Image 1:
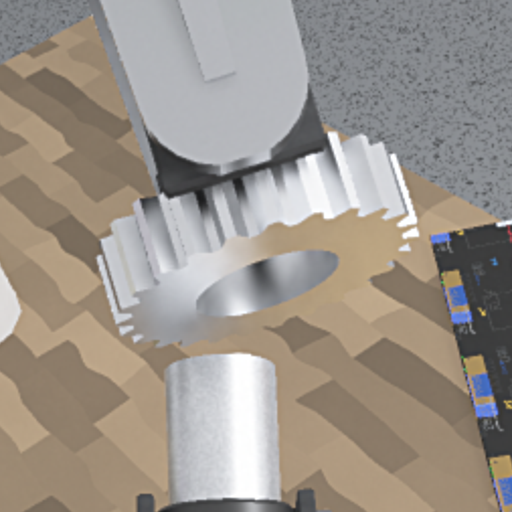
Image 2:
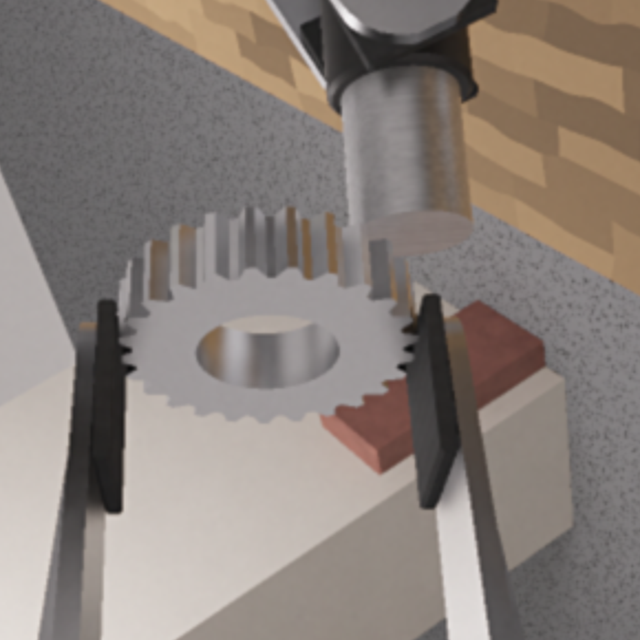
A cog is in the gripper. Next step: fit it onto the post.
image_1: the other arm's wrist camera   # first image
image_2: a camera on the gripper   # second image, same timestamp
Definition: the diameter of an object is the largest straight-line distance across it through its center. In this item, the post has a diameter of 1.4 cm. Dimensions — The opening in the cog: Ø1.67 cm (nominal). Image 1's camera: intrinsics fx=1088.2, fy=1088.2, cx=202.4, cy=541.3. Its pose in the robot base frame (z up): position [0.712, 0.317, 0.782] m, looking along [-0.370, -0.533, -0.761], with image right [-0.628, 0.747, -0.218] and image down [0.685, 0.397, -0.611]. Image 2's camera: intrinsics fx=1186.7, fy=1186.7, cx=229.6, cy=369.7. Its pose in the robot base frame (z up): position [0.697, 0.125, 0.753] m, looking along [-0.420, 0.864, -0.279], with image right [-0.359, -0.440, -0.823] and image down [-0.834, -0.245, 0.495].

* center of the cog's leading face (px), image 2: [266, 296]
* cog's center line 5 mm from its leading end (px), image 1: [254, 243]
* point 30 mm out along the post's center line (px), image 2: [434, 493]
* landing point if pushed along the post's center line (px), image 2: [264, 260]
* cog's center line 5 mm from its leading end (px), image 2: [267, 332]
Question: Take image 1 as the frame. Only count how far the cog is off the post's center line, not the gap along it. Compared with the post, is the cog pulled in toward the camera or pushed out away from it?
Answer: Pulled in
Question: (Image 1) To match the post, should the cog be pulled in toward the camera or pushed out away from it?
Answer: Pushed out
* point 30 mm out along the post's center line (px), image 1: [212, 145]
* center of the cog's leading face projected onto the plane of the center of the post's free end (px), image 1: [268, 325]
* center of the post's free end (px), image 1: [220, 370]
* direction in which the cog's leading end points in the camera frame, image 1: [0.28, 0.95, -0.11]
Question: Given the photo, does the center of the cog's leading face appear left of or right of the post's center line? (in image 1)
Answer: right
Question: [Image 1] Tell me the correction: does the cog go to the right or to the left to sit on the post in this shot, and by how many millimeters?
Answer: To the left, 5.9 millimeters
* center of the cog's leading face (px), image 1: [267, 284]
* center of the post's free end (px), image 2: [412, 234]
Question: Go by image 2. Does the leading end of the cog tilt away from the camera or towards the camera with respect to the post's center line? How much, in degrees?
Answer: 14.6° away
